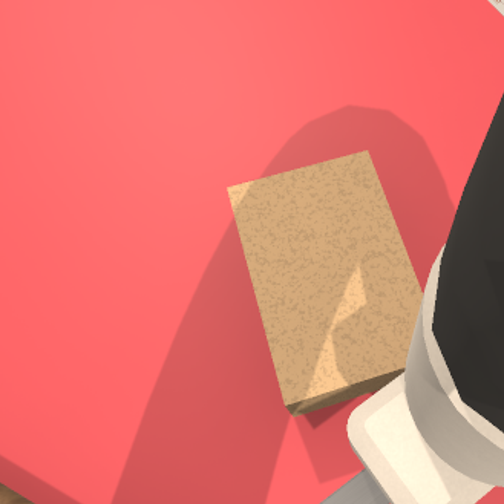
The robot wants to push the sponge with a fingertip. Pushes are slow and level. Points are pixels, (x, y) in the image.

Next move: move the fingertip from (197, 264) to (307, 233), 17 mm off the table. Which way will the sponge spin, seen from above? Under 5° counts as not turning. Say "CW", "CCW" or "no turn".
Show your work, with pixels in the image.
In the image, it goes mostly right.
The center of mass is at (332, 279).
The push's line passes above the center of mass.
Pushing right, above the center of mass, turns it clockwise.
Answer: CW
